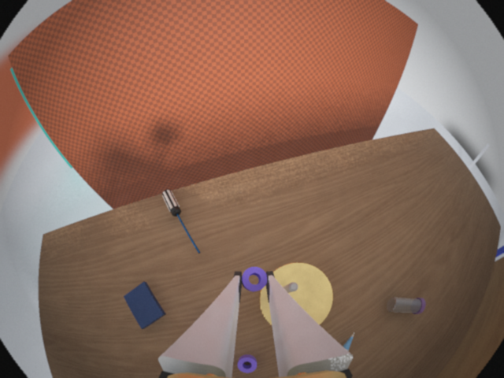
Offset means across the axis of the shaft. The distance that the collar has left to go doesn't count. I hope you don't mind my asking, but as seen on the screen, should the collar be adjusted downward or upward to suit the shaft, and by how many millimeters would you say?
Downward, 8 mm

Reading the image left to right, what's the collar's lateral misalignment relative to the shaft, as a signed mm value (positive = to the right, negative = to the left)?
-41 mm

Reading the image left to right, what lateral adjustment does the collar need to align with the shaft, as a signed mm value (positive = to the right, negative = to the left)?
+41 mm
